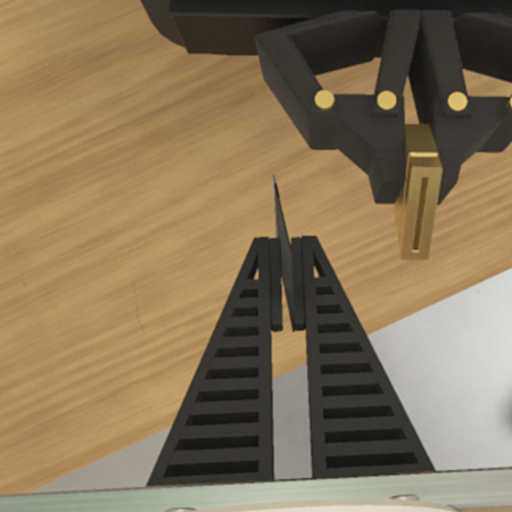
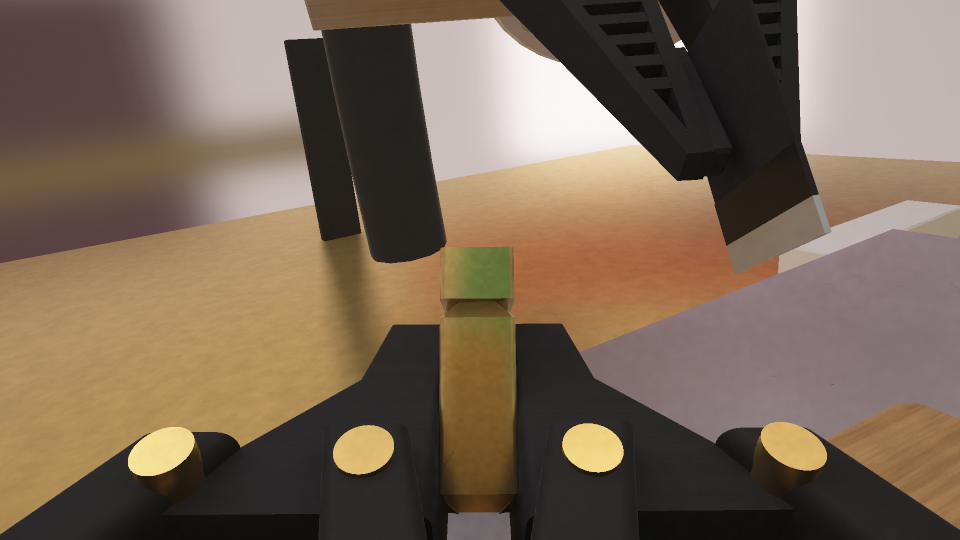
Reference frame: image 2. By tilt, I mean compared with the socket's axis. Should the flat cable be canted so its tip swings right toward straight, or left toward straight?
Left
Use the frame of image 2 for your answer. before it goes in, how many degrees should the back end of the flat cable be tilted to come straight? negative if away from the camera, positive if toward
-4°
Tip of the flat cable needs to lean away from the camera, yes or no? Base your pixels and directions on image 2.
No
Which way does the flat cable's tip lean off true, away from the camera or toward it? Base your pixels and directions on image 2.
Away
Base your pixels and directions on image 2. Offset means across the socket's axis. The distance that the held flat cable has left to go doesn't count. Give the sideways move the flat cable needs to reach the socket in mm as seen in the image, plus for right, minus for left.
-34.1 mm
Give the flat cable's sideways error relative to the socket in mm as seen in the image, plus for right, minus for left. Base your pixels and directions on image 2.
+34.1 mm
